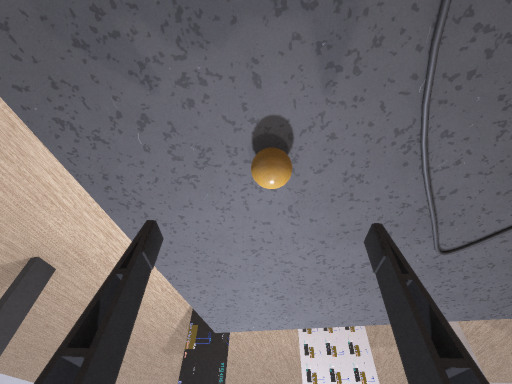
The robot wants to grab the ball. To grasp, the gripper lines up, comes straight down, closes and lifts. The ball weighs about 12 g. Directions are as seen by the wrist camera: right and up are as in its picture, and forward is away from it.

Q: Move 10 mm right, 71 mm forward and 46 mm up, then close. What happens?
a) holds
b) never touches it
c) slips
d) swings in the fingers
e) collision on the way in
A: a

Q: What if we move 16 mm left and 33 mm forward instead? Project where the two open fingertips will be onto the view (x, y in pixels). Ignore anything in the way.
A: [153, 222] and [320, 224]

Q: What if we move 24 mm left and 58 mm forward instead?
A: [156, 218] and [300, 220]

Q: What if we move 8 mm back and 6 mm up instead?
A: [153, 220] and [374, 223]

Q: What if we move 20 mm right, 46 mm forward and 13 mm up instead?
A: [213, 201] and [368, 203]

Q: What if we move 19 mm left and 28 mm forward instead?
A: [145, 223] and [316, 225]

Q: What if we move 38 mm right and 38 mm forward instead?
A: [238, 221] and [400, 223]

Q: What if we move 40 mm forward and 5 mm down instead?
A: [181, 228] and [341, 230]
